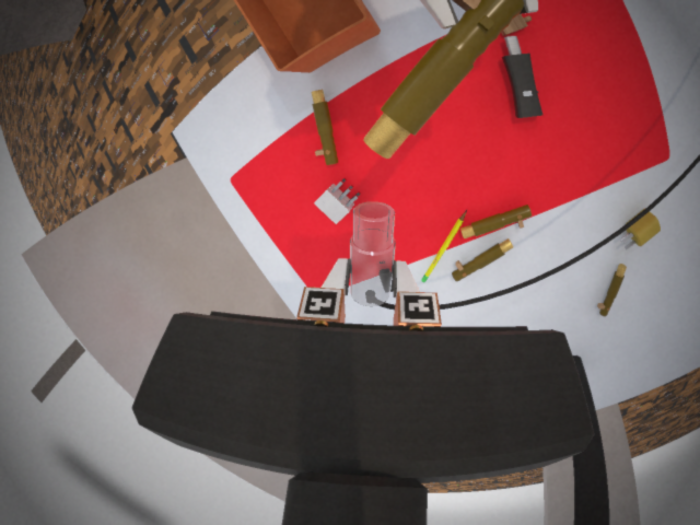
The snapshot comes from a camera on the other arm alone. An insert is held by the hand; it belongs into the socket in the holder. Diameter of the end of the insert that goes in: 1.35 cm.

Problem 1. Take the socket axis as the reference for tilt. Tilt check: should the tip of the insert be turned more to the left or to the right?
right
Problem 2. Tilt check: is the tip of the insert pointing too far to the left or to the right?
left
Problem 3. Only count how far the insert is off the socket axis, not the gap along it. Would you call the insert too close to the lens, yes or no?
No
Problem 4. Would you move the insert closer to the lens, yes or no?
Yes
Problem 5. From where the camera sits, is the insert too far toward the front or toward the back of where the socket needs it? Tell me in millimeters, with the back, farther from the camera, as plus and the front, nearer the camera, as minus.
+4.7 mm
